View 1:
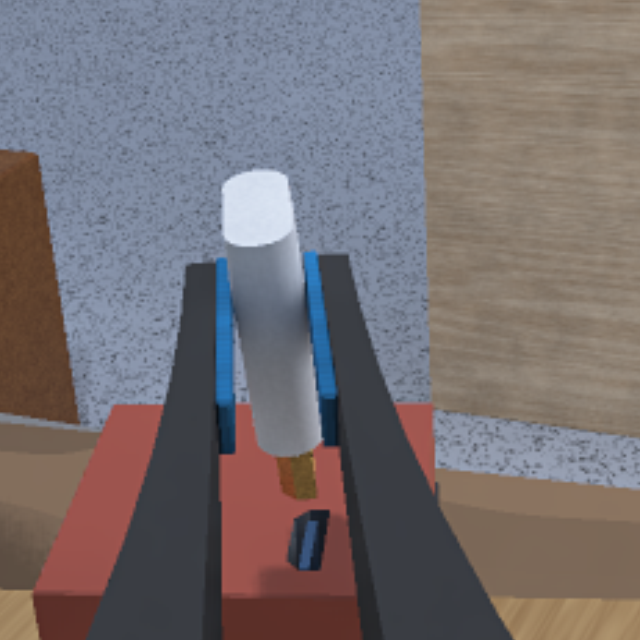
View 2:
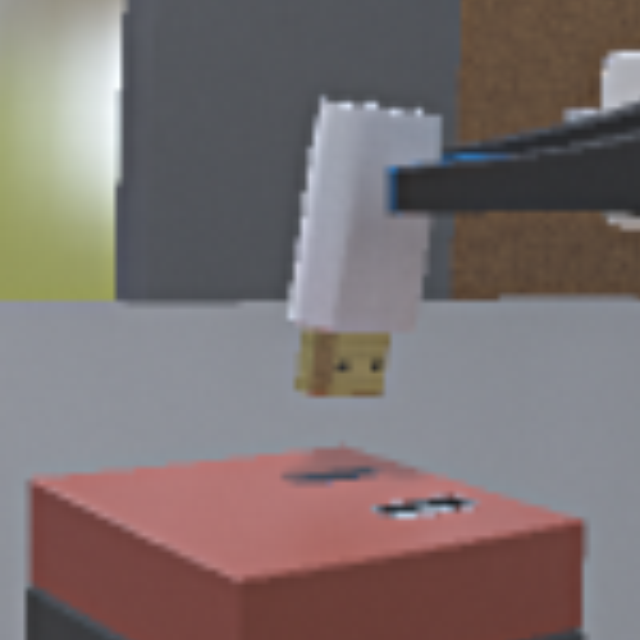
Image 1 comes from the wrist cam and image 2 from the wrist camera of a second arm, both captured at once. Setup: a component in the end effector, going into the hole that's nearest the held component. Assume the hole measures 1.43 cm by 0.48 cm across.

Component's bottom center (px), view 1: (297, 468)
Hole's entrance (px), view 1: (307, 539)
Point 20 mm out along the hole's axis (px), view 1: (297, 409)
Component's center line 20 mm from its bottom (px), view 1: (277, 339)
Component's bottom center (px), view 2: (343, 393)
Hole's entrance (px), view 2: (335, 476)
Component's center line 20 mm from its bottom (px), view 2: (364, 245)
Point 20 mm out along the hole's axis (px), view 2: (339, 329)
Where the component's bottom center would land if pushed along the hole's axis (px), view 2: (341, 476)
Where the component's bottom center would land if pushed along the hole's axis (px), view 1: (303, 541)

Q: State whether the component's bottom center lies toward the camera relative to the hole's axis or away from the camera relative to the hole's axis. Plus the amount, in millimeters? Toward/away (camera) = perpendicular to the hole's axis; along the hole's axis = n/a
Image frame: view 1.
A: 0.5 mm toward

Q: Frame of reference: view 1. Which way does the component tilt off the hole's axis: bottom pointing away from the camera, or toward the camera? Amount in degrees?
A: 5° away

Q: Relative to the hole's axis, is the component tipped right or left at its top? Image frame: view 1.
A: Left

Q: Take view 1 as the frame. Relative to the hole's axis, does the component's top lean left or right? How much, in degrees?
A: 4° left

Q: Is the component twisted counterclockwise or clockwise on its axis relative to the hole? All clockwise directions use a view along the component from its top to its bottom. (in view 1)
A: Counterclockwise

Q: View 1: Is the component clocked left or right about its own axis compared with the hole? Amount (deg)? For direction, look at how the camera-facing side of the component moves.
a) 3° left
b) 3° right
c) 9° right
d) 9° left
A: c

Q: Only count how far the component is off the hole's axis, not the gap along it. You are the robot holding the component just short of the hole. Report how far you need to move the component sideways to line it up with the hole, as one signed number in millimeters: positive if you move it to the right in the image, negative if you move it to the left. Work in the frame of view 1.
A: +0.6 mm

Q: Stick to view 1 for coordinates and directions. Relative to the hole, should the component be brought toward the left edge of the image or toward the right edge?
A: It should be brought toward the right edge.

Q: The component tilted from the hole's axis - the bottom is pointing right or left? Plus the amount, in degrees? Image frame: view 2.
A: 6° left

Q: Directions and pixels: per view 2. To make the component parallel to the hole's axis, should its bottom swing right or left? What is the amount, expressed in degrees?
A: 6° right
